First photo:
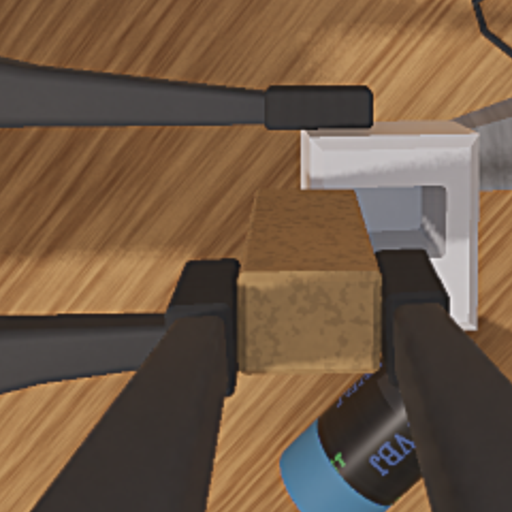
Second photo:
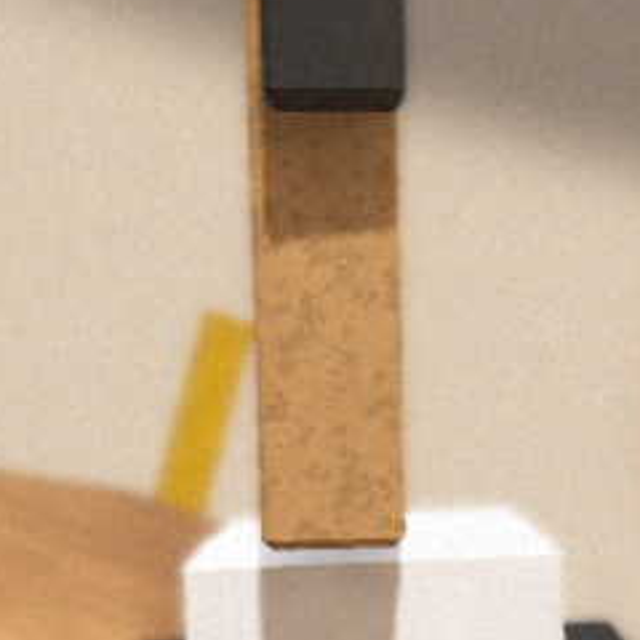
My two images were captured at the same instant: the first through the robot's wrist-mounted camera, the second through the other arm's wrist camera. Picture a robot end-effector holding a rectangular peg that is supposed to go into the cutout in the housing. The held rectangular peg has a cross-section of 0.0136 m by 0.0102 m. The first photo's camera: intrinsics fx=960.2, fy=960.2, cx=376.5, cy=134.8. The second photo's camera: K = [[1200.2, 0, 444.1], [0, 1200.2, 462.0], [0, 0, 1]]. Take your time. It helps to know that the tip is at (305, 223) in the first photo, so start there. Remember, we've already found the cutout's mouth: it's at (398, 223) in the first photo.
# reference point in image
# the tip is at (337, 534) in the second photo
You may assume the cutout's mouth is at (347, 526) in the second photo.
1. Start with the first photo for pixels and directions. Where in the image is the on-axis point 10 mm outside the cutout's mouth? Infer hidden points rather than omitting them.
(411, 240)
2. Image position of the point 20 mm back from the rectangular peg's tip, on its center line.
(307, 264)
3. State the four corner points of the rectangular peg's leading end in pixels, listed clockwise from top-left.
(261, 193), (349, 193), (348, 254), (261, 254)
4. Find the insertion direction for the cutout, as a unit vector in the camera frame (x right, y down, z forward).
[-0.15, -0.13, 0.98]
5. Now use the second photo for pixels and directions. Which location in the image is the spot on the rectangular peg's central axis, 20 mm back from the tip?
(330, 265)
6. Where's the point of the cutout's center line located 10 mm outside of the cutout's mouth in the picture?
(343, 410)
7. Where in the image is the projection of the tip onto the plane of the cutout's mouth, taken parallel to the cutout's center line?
(337, 542)
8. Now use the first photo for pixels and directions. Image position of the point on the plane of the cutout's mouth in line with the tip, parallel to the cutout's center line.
(305, 222)
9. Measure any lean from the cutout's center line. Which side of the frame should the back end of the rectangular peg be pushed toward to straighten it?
Right
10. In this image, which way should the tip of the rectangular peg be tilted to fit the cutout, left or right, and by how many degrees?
Left, 4.1 degrees
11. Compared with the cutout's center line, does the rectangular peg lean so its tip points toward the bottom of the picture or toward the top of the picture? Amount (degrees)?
0.9° up
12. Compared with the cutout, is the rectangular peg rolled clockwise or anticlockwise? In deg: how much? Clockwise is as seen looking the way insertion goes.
1.0° clockwise
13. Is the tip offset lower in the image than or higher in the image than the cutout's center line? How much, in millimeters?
0.5 mm higher
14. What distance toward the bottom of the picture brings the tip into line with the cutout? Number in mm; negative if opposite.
0.5
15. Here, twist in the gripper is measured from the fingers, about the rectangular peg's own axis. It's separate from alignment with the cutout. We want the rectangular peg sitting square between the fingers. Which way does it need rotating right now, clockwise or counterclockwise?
It needs rotating counterclockwise, by 2.9°.
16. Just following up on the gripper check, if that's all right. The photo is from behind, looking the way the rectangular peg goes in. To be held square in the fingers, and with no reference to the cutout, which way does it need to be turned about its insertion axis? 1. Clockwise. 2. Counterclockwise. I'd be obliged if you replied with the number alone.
2
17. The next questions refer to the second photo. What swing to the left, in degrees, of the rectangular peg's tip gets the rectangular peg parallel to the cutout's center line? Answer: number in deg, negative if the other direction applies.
-0.8
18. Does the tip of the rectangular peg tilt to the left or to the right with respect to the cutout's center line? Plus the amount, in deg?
0.8° left
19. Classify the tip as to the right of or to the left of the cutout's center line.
Left
